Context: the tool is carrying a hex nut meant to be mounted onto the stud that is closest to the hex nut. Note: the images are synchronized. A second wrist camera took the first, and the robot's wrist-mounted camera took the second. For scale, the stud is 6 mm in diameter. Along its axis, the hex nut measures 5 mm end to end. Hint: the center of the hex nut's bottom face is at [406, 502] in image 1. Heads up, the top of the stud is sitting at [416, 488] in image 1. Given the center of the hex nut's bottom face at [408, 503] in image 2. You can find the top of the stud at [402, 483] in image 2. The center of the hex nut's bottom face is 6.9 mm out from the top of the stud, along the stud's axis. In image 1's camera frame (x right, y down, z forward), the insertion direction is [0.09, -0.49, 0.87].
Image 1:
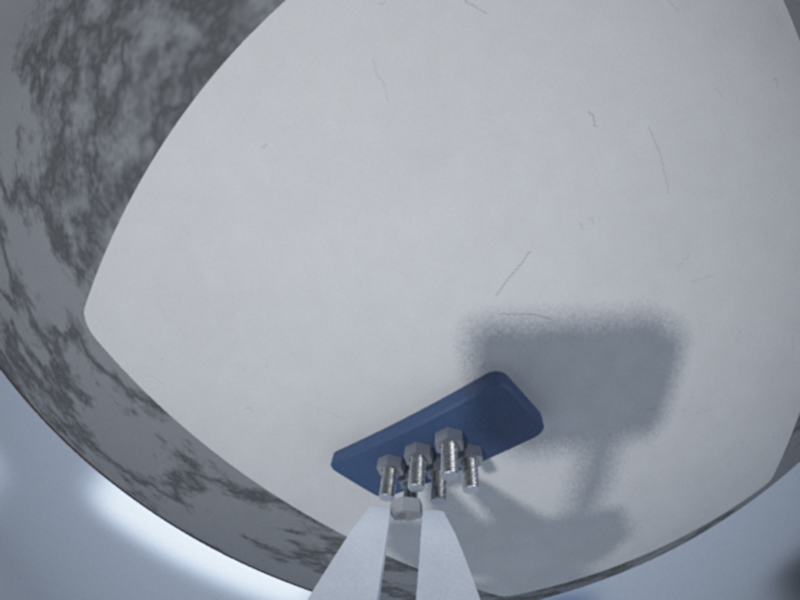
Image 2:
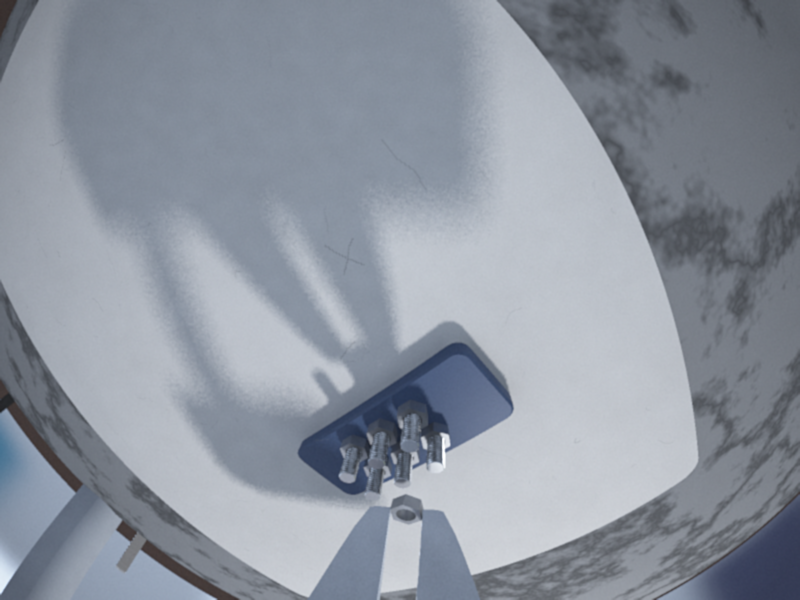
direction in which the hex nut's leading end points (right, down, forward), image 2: [0.20, -0.29, 0.94]
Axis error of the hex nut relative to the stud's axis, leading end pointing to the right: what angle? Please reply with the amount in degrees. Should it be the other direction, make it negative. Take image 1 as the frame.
-6
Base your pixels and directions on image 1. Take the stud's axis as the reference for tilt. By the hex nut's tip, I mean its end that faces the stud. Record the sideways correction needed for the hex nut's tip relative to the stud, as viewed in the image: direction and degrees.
Right, 6°
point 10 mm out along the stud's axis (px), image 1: [414, 513]
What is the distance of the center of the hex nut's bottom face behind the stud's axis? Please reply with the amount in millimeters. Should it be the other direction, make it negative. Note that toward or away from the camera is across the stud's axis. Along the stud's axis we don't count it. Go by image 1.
-2.3
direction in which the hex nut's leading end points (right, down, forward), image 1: [-0.01, -0.55, 0.84]
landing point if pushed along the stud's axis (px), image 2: [410, 488]
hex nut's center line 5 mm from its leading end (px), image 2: [405, 514]
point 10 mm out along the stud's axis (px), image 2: [399, 506]
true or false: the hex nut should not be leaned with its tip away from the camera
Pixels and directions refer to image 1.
false
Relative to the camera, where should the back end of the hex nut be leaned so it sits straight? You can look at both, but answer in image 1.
Toward the camera
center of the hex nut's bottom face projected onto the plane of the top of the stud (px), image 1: [408, 485]
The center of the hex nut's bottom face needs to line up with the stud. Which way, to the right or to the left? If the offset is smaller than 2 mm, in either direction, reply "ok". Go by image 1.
right
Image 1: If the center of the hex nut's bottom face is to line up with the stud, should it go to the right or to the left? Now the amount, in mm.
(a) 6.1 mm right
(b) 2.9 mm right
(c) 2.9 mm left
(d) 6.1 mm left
b
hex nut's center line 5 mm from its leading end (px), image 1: [406, 515]
